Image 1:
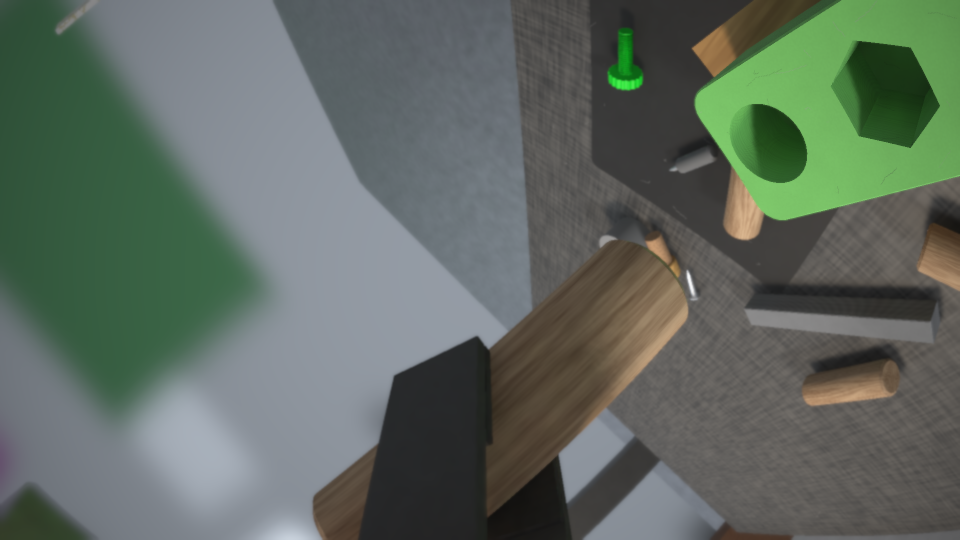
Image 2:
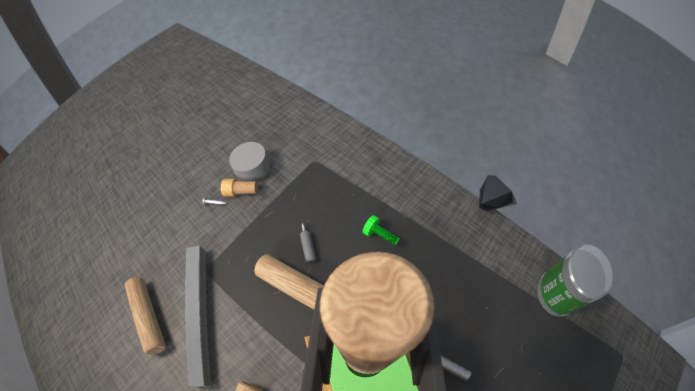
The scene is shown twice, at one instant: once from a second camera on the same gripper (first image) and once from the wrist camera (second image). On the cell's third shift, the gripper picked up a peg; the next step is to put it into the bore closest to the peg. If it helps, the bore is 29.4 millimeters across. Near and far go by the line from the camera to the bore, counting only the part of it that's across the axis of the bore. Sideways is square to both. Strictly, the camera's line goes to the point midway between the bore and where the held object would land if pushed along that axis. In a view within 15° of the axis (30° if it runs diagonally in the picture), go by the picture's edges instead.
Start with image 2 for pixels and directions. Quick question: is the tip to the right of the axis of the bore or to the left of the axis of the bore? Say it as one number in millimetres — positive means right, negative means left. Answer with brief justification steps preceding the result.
Tip at x=368, y=347, bore at x=365, y=357
Gap along the axis ≈ 69.7 mm
Pushed straight in, it lands at x=366, y=358
Its miss has a component of 0.6 px right
Scale that way ≈ 1.44 px/mm
Offset = 0.6 / 1.44 = 0.4 mm
Final answer: 0.4
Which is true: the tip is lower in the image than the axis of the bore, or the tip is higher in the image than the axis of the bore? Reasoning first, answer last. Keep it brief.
Tip at x=368, y=347, bore at x=365, y=357
Gap along the axis ≈ 69.7 mm
Pushed straight in, it lands at x=366, y=358
Its miss has a component of 1.0 px toward the bottom of the picture
Scale that way ≈ 1.38 px/mm
Offset = 1.0 / 1.38 = 0.7 mm
Final answer: lower
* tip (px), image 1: x=647, y=279
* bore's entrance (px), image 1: x=767, y=144
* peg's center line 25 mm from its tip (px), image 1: x=579, y=348
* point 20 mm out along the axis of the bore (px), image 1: x=741, y=175
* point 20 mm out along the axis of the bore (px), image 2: x=366, y=354
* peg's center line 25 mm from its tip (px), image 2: x=370, y=340
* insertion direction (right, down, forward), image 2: [0.04, 0.54, 0.84]
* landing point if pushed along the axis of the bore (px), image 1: x=768, y=143
